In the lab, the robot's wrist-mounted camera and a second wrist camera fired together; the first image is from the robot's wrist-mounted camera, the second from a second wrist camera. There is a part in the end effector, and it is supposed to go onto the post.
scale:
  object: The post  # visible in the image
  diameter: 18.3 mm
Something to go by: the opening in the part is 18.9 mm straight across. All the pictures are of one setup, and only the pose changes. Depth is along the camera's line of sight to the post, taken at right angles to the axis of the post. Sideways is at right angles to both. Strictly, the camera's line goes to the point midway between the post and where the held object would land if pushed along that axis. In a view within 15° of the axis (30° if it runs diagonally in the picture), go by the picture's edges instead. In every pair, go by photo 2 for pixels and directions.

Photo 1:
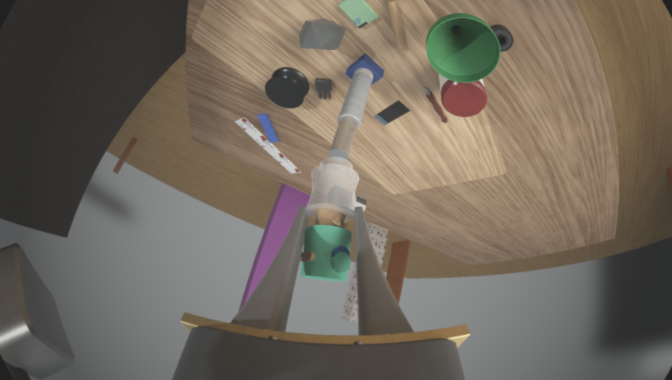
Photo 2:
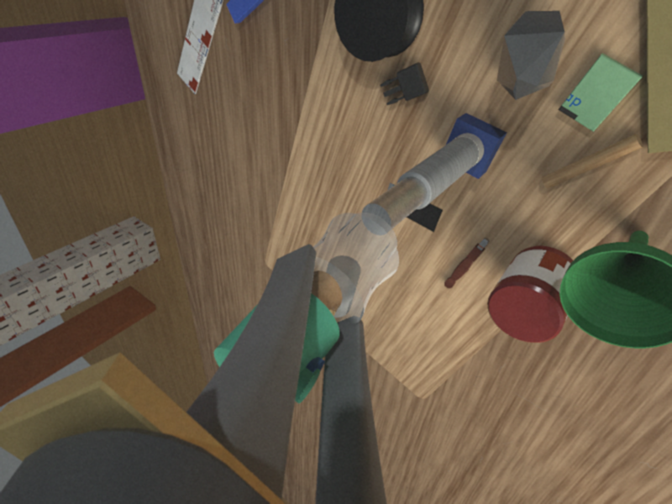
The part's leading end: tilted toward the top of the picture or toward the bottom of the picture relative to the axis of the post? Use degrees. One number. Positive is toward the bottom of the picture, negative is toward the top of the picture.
-8
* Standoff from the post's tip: 15.7 mm

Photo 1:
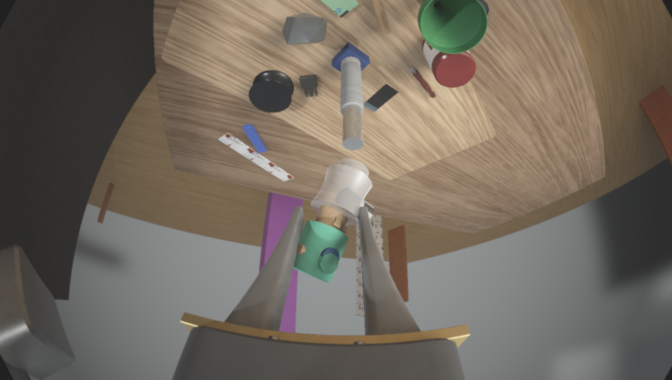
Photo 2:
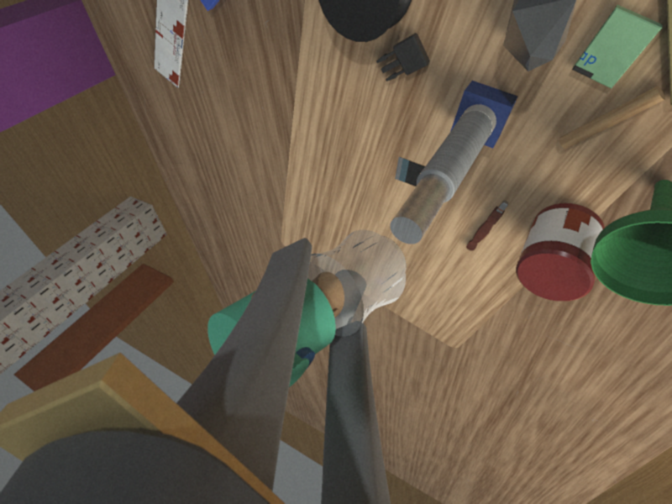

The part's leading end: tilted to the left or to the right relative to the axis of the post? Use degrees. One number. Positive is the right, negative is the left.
15

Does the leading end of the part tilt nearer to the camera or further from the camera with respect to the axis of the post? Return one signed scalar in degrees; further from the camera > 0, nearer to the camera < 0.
13
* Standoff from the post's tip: 23.1 mm

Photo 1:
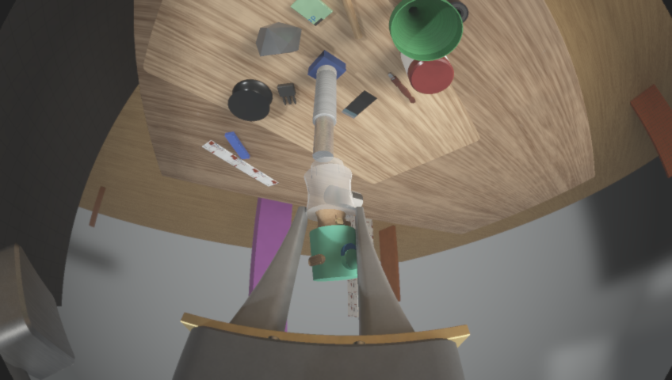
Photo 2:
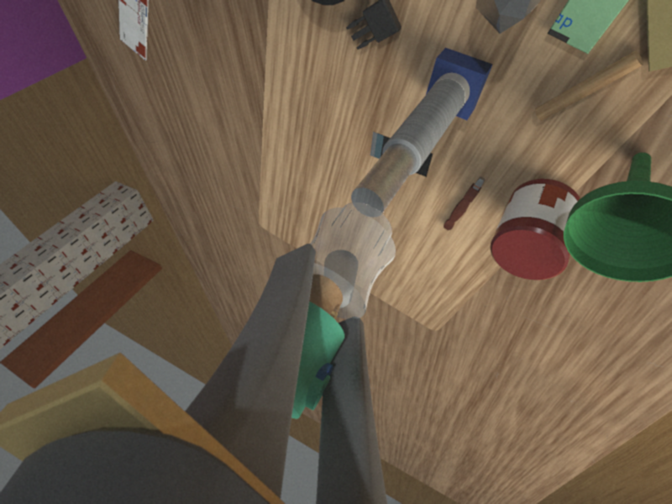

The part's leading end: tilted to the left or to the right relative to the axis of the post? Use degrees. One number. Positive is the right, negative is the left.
-4

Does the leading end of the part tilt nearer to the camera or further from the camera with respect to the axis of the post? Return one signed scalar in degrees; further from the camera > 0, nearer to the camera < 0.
-3
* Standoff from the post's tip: 11.6 mm

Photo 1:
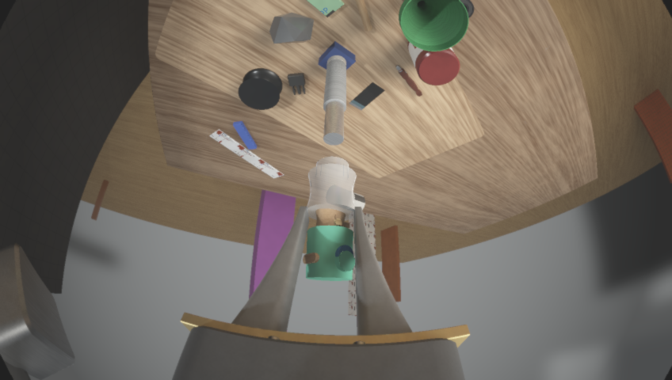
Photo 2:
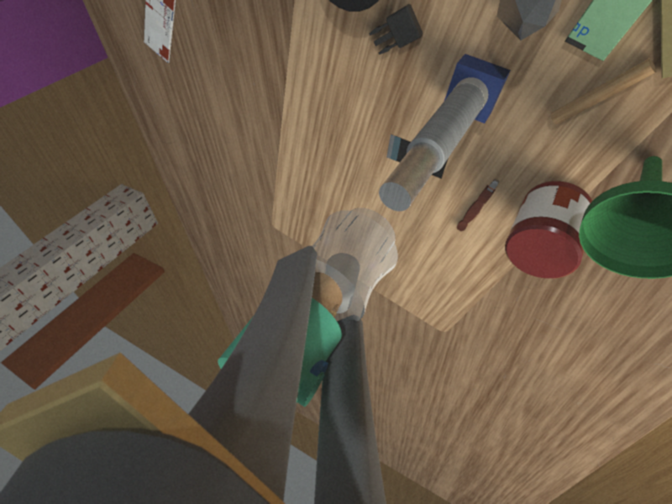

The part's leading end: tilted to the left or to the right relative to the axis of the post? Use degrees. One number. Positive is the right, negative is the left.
0

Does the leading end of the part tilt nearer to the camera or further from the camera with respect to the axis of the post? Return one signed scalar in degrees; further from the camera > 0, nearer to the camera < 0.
0
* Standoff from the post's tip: 27.7 mm

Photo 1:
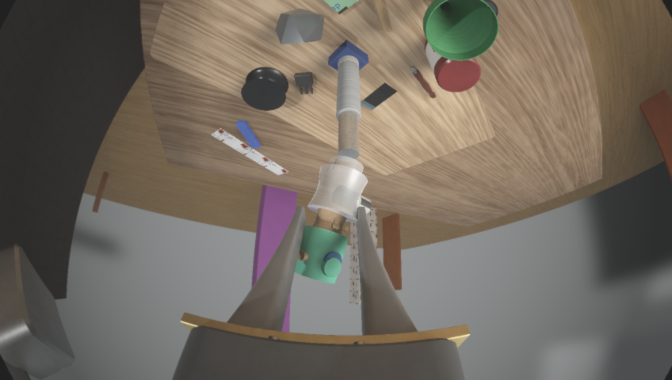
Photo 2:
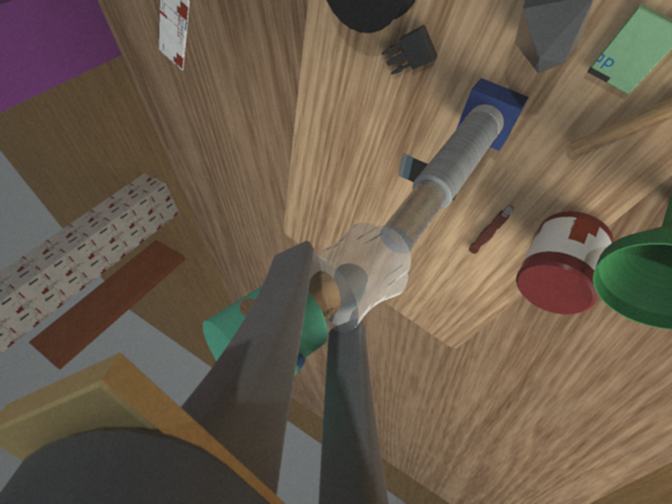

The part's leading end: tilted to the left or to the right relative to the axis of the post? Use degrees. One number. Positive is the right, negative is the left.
15

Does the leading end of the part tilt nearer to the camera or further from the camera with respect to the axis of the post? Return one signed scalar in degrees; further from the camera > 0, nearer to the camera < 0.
5
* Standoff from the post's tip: 10.0 mm

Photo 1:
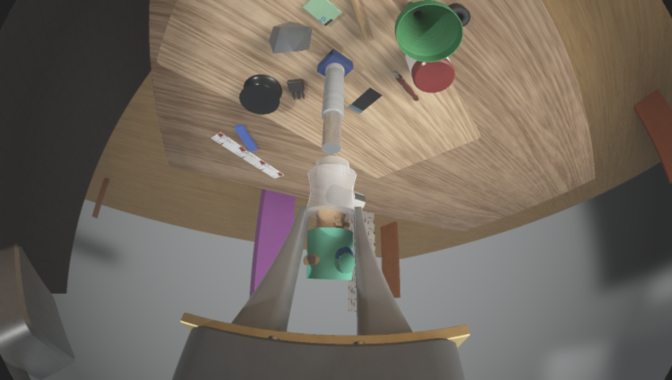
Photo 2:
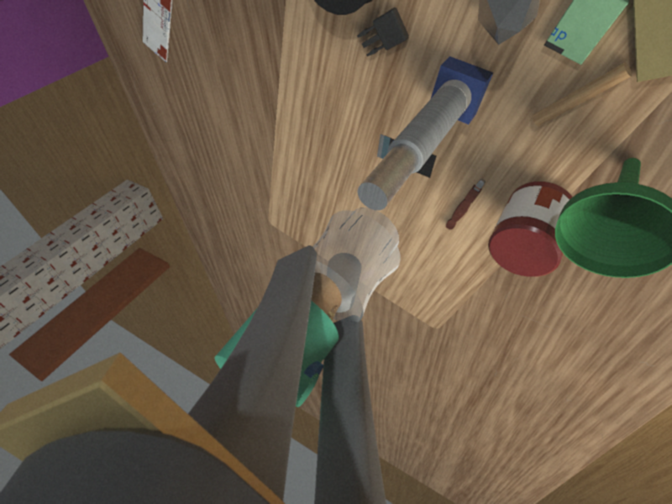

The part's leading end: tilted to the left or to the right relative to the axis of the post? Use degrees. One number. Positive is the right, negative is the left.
1

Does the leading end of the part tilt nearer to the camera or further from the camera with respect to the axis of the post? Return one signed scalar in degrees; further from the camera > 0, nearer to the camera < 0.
-2
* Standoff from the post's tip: 27.3 mm
